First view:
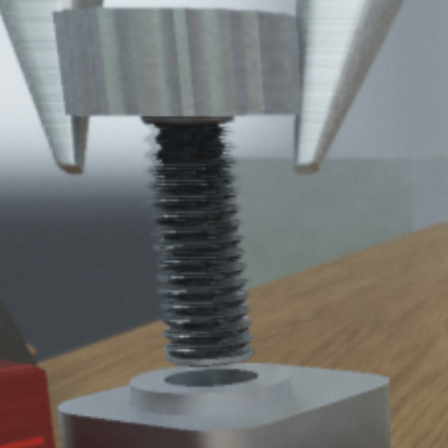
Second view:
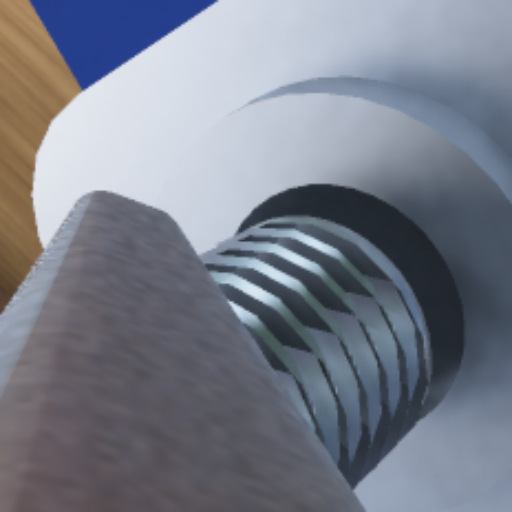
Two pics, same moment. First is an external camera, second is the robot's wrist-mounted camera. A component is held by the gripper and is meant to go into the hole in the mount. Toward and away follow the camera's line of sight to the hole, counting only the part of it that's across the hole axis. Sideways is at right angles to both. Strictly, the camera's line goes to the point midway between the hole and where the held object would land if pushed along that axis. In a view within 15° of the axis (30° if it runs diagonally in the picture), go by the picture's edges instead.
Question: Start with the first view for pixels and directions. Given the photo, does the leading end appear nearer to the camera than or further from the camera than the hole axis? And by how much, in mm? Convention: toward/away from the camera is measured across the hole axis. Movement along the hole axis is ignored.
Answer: 0.2 mm further
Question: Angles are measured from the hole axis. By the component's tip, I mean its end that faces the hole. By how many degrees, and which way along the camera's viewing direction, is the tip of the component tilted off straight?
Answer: 2° away from the camera
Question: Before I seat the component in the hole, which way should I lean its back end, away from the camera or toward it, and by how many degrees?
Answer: Away from the camera, by 2 degrees.
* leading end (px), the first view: [210, 357]
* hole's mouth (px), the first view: [211, 377]
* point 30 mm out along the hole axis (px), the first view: [198, 208]
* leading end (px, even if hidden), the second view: [317, 335]
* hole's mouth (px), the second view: [339, 311]
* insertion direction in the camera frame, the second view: [0.45, -0.23, 0.87]
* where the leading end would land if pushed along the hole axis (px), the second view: [341, 313]
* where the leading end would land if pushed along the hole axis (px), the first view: [211, 377]
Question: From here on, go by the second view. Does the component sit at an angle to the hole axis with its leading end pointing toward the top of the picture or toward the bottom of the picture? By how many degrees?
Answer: 3° down
